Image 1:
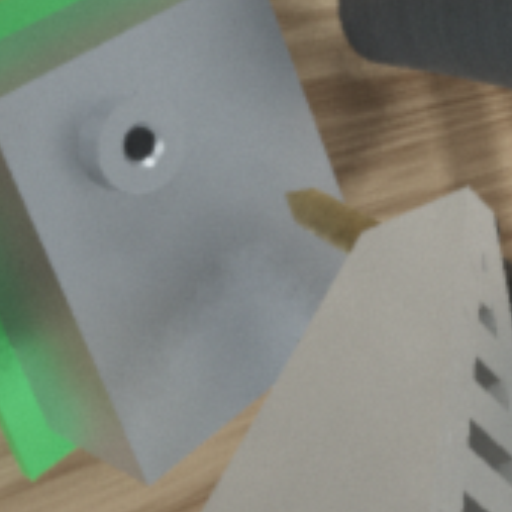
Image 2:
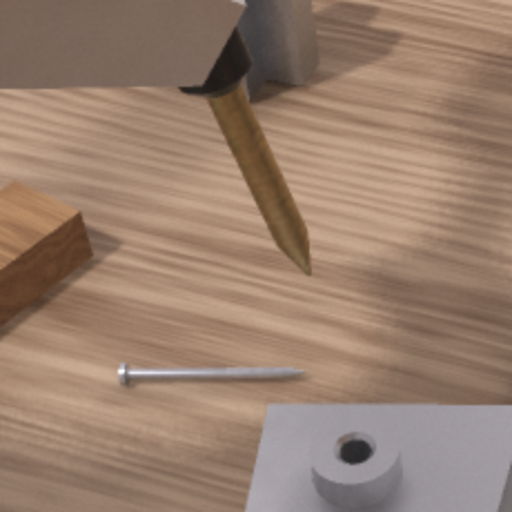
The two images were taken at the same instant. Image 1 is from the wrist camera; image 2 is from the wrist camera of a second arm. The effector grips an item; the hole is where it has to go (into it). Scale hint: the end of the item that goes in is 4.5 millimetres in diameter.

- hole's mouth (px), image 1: [143, 144]
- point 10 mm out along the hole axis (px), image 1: [180, 152]

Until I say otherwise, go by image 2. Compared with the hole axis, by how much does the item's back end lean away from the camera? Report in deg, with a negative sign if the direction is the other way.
5

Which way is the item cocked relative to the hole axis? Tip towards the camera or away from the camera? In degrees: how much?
towards, 5°

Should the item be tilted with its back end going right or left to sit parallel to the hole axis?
right
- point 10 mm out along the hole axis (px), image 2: [348, 404]

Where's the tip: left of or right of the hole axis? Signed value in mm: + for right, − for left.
-2.7

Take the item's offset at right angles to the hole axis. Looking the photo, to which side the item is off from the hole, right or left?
Left
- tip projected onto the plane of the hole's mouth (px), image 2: [337, 453]
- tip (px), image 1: [287, 194]
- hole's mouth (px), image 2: [354, 448]

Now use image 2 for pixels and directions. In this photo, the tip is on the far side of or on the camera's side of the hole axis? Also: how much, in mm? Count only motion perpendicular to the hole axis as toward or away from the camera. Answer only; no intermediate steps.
camera's side, 0.5 mm
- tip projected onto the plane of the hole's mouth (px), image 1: [131, 161]
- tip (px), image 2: [309, 274]
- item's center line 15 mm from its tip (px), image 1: [340, 225]

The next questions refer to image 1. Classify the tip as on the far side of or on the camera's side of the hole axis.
camera's side

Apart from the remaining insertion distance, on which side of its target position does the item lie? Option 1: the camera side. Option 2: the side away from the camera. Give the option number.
1

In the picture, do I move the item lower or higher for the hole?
Move it higher in the picture.

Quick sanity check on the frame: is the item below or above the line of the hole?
Below

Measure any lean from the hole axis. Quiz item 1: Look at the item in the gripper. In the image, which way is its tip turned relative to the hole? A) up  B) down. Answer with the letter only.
A

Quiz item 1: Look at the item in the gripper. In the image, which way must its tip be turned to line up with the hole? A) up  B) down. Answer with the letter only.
B
